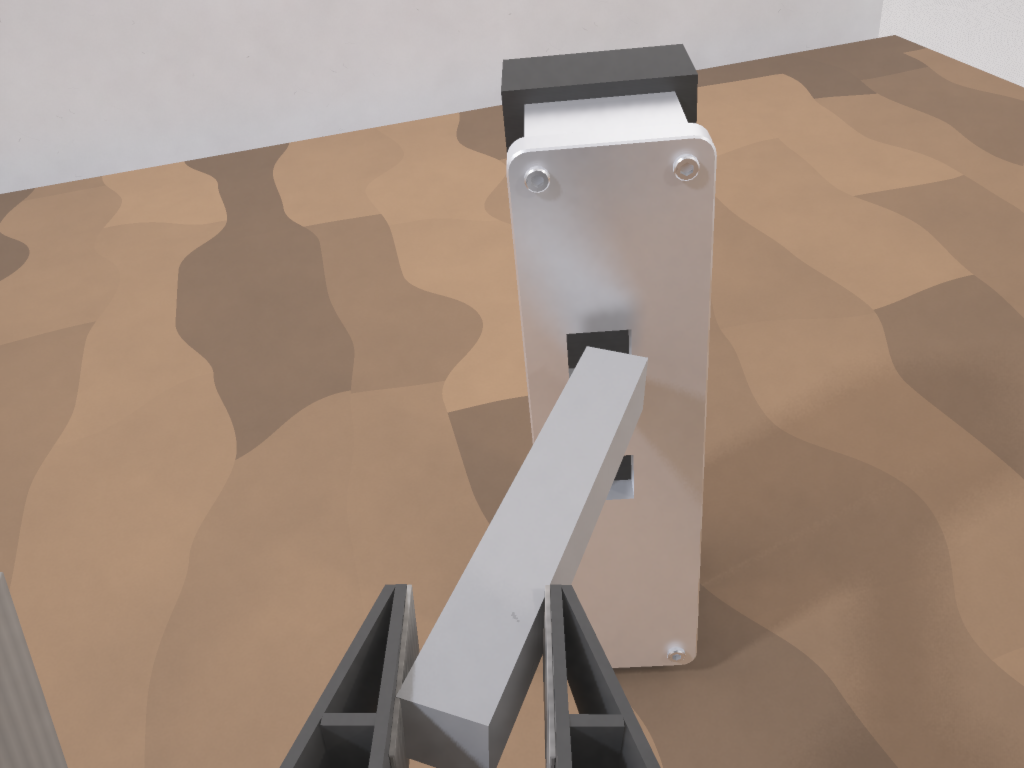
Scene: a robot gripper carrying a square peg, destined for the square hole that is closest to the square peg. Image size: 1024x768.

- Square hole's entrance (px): (599, 358)
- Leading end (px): (615, 378)
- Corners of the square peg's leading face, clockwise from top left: (586, 346), (648, 357), (642, 409), (583, 397)
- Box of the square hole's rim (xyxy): [566, 329, 632, 386]
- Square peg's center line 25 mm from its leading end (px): (579, 452)
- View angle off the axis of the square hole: 34 deg
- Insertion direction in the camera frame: [0.02, -0.58, 0.82]
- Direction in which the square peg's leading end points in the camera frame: [0.34, -0.52, 0.78]
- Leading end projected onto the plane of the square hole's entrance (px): (611, 355)
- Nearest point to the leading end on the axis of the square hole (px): (602, 381)
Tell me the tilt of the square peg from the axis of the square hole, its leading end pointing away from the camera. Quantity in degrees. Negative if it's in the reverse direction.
+5
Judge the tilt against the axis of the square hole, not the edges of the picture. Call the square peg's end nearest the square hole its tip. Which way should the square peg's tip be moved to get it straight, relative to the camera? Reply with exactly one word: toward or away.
toward
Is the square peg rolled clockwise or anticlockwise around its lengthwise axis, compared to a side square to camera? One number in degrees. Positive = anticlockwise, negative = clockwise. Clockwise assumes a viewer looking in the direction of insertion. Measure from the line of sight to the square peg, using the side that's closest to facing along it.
+17
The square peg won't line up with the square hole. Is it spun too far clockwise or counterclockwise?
It's spun 5° too far clockwise.
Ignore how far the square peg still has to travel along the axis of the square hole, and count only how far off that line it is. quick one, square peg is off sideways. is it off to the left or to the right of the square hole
to the right
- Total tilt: 19 deg
